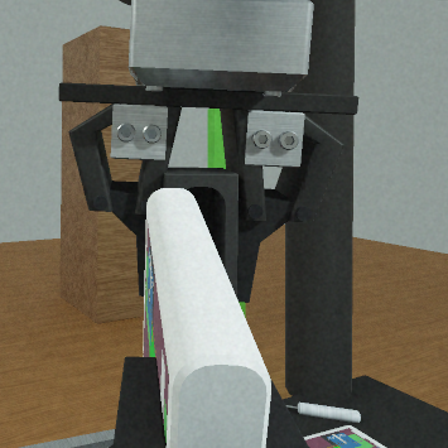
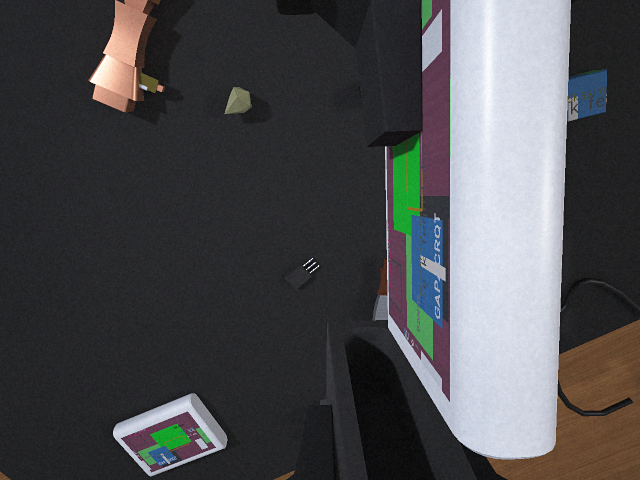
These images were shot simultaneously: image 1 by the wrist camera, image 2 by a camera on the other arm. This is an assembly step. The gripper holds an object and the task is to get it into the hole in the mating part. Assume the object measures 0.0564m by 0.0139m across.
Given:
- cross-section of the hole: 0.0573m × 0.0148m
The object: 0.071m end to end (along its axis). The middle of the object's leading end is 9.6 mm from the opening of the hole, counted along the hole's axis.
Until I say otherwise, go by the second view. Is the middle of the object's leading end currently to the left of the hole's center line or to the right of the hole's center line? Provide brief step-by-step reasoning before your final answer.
Leading end at [445, 368], hole at [388, 398]
Gap along the axis ≈ 9.6 mm
Pushed straight in, it lands at [440, 407]
Its miss has a component of 53.3 px to the right
Scale that way ≈ 4.93 px/mm
Offset = 53.3 / 4.93 = 10.8 mm
Final answer: right
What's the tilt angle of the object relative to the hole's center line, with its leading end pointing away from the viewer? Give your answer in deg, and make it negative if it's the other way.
-12
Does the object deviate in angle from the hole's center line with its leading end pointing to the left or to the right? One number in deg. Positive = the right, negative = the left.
6
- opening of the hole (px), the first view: [200, 280]
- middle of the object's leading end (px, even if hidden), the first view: [168, 279]
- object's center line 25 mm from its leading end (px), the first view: [178, 333]
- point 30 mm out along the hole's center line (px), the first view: [217, 316]
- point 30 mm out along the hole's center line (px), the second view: [397, 270]
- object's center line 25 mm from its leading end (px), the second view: [445, 245]
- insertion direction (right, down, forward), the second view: [0.00, 0.94, 0.33]
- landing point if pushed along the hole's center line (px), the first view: [166, 270]
